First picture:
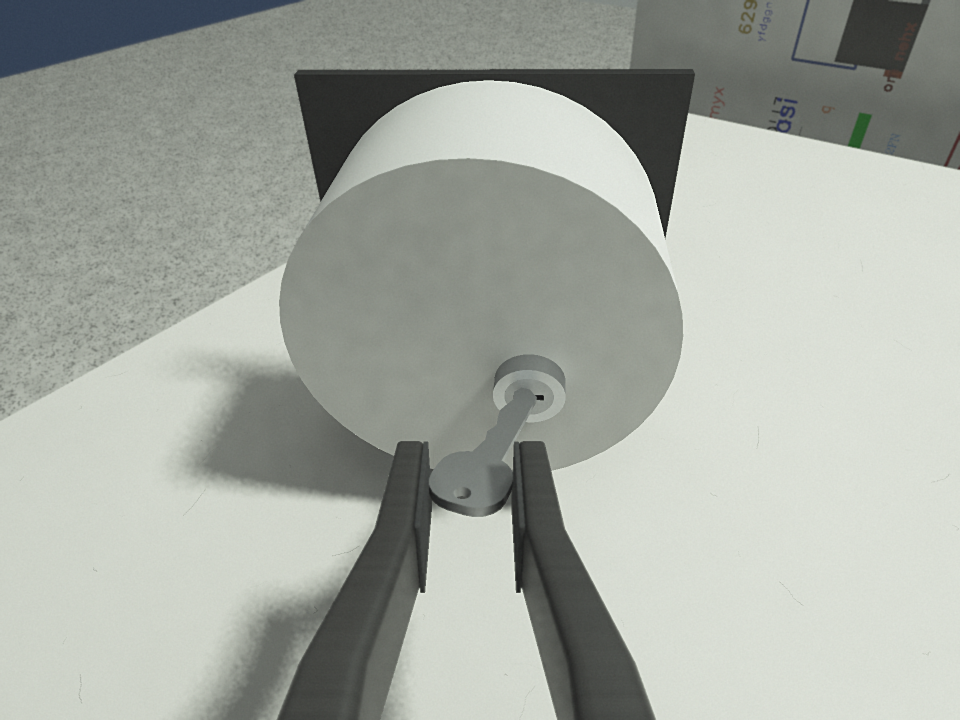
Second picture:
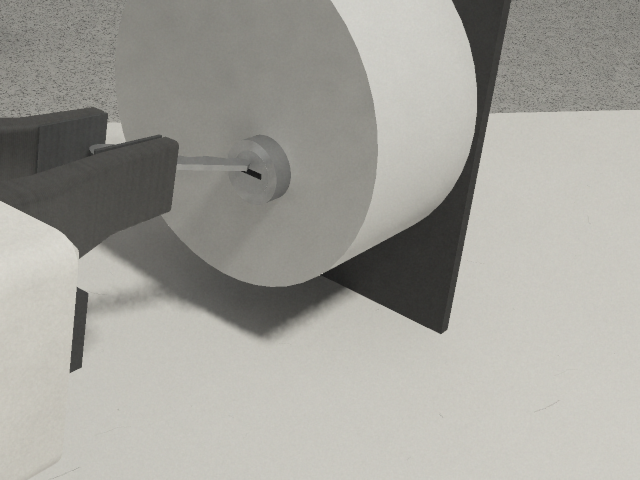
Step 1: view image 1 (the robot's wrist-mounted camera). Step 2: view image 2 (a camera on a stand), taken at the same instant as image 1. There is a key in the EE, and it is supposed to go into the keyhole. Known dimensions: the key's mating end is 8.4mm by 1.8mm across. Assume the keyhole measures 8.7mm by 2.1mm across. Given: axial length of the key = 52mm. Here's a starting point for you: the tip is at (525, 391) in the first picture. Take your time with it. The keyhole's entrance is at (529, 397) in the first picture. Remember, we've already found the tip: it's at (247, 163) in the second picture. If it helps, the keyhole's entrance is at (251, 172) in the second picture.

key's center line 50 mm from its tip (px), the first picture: (458, 503)
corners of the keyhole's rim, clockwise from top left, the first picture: (514, 393), (544, 395), (543, 400), (513, 399)
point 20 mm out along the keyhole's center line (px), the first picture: (526, 449)
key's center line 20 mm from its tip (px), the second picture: (192, 162)
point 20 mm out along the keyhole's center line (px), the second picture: (205, 190)
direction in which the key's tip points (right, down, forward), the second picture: [0.78, -0.03, 0.63]
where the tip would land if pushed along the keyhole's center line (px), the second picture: (249, 163)
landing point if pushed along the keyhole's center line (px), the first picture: (525, 389)
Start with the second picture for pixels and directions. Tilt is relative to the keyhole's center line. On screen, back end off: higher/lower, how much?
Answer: Higher, 18°
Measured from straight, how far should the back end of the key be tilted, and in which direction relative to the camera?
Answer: 7°, toward the camera
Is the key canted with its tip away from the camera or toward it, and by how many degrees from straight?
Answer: Tip toward the camera, 7°
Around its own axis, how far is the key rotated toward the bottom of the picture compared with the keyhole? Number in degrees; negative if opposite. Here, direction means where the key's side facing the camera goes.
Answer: 1
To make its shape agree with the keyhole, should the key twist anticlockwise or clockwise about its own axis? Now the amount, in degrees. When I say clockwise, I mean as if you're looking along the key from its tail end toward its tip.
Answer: anticlockwise, 1°
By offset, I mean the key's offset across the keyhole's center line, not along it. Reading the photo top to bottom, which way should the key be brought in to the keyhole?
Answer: Toward the bottom
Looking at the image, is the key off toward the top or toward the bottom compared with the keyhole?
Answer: It's off toward the top of the image.
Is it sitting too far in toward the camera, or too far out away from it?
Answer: Too far in toward the camera
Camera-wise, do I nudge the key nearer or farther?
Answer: farther
